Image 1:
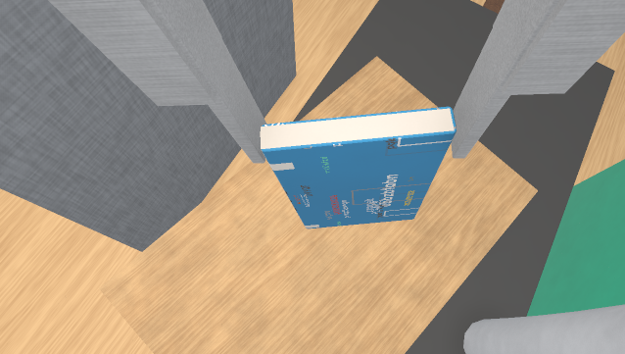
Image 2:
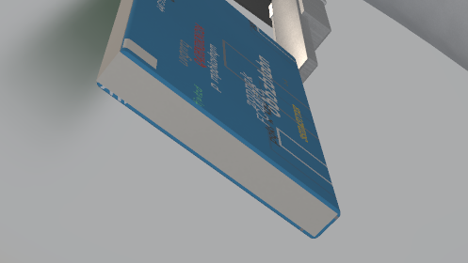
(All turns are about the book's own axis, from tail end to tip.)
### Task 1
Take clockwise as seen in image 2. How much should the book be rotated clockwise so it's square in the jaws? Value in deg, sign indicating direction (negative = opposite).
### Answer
-4

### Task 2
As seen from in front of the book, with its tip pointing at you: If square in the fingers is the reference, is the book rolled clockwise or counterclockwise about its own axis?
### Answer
Clockwise

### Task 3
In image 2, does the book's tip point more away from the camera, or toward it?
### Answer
Toward
